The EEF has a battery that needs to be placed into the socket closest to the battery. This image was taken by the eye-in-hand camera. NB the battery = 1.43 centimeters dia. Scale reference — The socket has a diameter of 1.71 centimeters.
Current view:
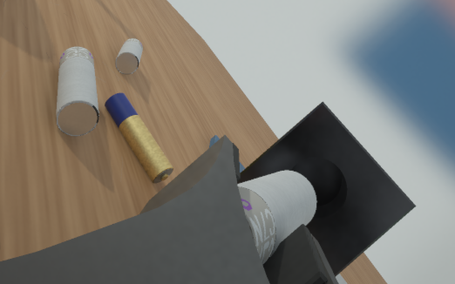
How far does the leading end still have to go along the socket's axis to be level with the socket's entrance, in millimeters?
Can't tell exactly from nearly end-on: roughly 9 to 24 mm. A look from the side would settle it.
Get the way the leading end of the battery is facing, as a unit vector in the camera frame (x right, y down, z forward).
[0.35, 0.20, 0.92]
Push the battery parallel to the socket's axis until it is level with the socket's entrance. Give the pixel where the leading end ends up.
[291, 190]
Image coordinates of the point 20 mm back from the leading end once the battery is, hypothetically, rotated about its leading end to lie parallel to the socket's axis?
[284, 214]
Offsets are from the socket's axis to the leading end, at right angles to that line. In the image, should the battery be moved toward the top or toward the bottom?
Top
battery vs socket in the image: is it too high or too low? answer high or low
low
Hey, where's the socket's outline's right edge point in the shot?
[347, 188]
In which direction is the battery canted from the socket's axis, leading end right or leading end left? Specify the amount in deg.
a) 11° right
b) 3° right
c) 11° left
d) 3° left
a
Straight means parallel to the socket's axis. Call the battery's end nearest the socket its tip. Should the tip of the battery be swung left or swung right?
It should be swung left.
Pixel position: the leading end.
[288, 199]
